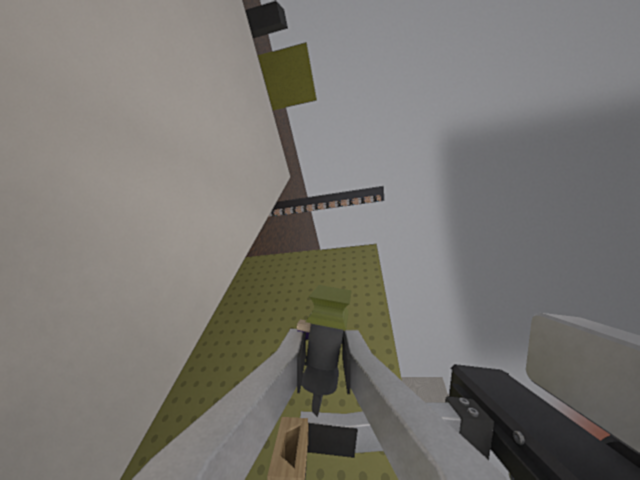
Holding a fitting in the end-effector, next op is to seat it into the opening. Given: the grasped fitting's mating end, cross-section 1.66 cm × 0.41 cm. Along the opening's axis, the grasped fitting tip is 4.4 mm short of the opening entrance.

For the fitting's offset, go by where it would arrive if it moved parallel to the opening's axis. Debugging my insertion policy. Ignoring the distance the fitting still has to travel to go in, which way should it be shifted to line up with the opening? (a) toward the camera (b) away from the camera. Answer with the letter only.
a
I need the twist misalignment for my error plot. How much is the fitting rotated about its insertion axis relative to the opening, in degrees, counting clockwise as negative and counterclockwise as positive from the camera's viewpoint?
-8°
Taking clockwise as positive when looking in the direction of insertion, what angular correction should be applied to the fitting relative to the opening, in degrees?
-8°
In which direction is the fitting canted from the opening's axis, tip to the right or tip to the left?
Left
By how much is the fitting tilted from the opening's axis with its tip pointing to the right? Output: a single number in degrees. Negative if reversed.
-6
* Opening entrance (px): [290, 443]
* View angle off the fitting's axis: 54°
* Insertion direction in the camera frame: [-0.04, 1.00, 0.00]
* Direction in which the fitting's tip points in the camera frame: [-0.14, 0.99, 0.02]
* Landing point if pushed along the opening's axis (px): [316, 416]
